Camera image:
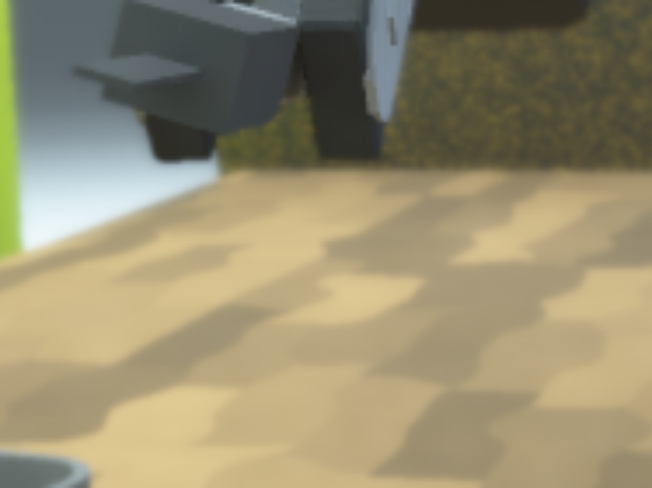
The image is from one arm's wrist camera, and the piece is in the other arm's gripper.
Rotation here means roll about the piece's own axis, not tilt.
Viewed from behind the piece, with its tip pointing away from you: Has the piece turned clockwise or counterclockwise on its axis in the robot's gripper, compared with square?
Counterclockwise
